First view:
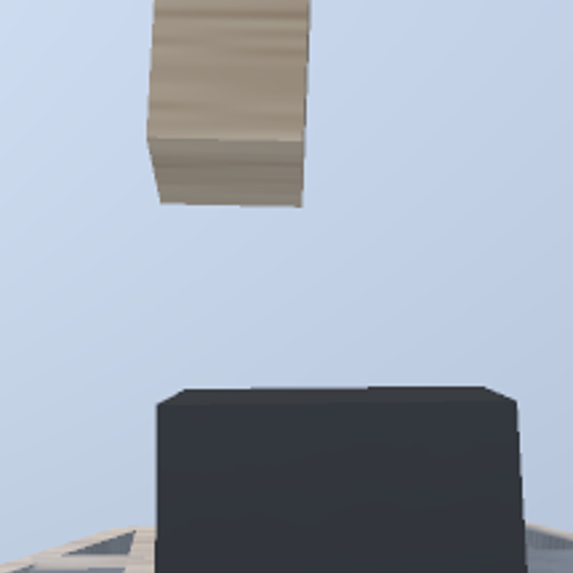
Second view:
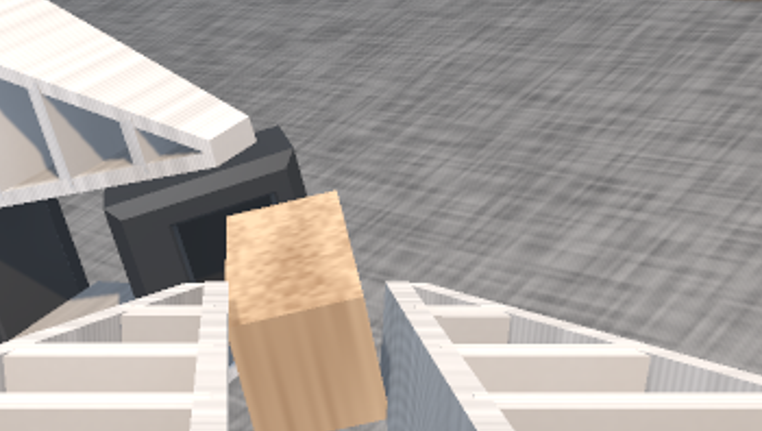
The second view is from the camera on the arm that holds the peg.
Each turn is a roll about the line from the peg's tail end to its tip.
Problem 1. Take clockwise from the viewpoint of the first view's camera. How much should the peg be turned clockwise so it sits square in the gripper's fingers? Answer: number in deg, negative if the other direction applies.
-14
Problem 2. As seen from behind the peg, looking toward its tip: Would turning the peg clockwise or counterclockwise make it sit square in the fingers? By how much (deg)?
clockwise, 14°
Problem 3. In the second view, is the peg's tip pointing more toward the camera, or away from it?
away
